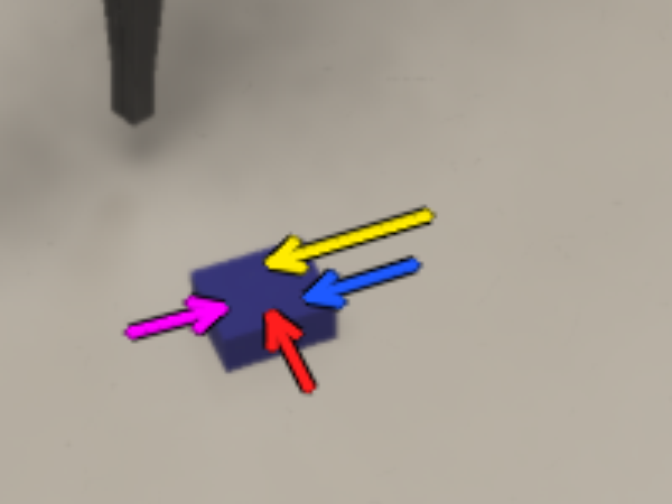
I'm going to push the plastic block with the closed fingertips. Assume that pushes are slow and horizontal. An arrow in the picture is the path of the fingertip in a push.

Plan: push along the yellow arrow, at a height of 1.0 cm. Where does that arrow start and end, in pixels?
From [427, 215] to [272, 262]

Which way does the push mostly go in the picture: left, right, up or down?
left

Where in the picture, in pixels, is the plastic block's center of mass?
[264, 304]

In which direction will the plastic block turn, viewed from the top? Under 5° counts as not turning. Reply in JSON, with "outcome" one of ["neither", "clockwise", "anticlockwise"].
{"outcome": "anticlockwise"}
